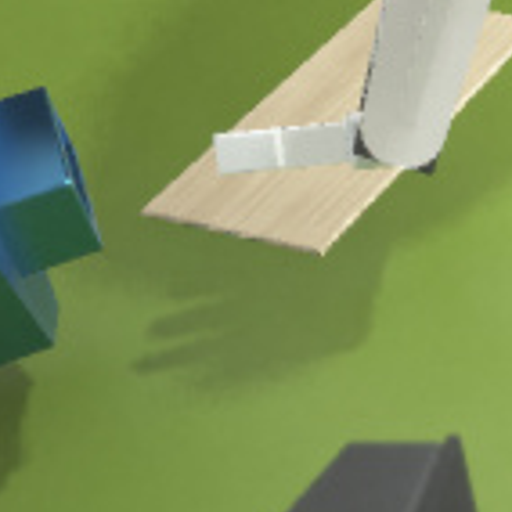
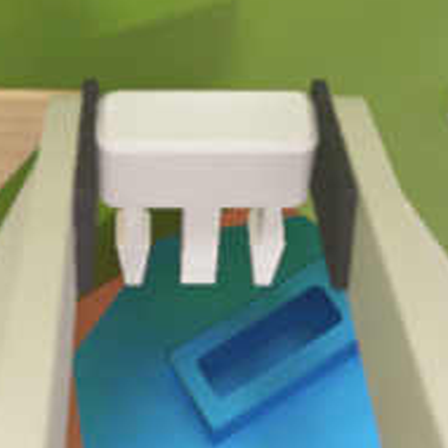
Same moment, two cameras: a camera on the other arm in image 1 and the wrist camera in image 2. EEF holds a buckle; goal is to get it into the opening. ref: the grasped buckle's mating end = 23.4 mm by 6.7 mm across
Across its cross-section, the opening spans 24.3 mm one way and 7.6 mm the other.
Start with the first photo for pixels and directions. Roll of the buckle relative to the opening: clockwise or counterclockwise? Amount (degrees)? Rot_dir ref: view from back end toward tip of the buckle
Clockwise, 31°
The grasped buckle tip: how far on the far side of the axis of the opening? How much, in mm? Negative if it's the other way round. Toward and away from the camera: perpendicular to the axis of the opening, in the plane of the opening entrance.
11.2
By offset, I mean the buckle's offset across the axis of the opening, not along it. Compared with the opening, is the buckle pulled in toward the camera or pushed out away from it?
Pushed out
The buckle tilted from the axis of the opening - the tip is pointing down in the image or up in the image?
Up
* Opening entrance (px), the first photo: (73, 165)
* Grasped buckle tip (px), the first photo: (220, 154)
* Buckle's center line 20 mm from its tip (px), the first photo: (339, 142)
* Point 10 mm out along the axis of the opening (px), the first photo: (136, 145)
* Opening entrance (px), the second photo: (270, 340)
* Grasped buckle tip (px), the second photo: (197, 264)
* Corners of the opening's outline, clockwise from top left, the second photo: (193, 360), (318, 281), (346, 320), (219, 401)
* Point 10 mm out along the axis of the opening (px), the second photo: (272, 323)
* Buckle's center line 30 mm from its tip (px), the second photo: (205, 141)
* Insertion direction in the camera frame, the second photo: [0.06, 0.46, 0.89]
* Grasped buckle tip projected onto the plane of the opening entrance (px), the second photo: (199, 306)
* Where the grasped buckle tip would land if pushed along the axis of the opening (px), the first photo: (93, 196)
